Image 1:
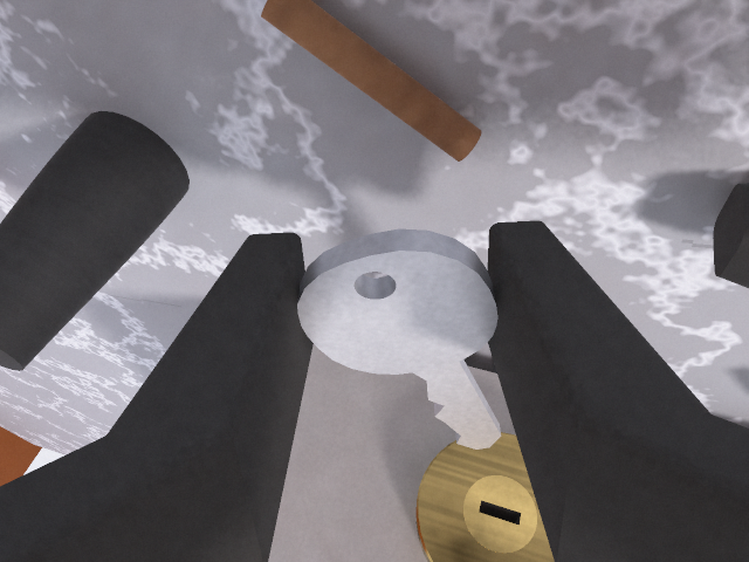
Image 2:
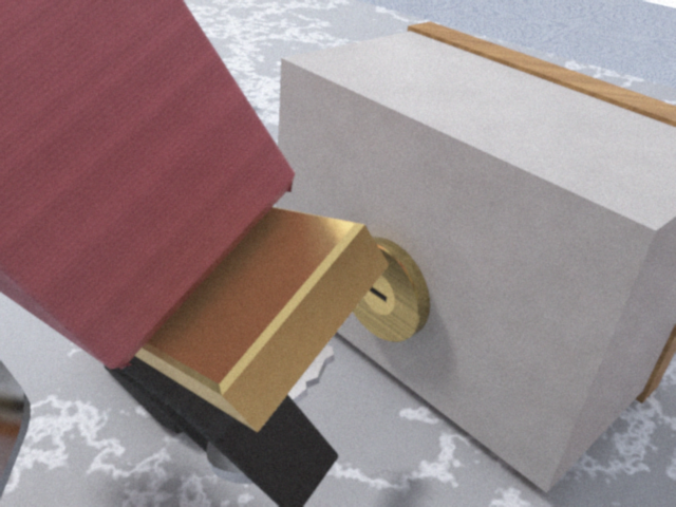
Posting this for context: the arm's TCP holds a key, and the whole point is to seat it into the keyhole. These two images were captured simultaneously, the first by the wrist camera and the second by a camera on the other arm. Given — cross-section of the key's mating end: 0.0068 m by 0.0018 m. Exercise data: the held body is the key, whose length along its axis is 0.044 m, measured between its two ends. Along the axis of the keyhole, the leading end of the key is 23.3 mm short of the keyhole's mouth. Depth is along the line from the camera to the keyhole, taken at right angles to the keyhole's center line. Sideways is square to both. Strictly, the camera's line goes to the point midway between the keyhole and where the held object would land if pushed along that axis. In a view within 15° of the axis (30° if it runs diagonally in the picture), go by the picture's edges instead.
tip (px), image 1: (482, 442)
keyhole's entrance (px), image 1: (499, 512)
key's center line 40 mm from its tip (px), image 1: (374, 273)
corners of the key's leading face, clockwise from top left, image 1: (474, 438), (488, 435), (490, 447), (476, 449)
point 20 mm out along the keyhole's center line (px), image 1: (516, 480)
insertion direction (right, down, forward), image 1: [0.06, 0.60, 0.80]
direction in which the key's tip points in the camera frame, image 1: [0.39, 0.62, 0.68]
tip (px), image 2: (328, 349)
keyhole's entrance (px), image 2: (377, 293)
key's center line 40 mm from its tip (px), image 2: (240, 463)
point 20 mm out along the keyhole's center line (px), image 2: (323, 322)
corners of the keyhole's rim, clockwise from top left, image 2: (368, 284), (387, 296), (386, 302), (367, 290)
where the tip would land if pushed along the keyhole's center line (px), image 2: (391, 312)
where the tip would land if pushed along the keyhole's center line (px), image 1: (470, 486)

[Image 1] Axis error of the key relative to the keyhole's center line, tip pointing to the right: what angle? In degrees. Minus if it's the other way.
20

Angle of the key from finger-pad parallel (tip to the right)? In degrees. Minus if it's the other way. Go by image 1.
20

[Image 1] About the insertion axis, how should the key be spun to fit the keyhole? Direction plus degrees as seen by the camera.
CW 19°

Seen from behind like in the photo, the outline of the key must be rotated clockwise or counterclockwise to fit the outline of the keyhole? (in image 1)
clockwise

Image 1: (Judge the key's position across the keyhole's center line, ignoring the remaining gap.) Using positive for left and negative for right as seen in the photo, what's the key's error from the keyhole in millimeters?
+6 mm

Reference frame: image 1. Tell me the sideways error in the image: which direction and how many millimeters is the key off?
Left, 6 mm

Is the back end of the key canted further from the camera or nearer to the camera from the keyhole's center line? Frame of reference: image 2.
nearer

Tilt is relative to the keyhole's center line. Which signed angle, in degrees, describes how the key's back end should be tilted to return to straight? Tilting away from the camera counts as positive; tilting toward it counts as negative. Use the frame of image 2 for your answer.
+13°

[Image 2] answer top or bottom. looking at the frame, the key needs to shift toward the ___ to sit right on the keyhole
top
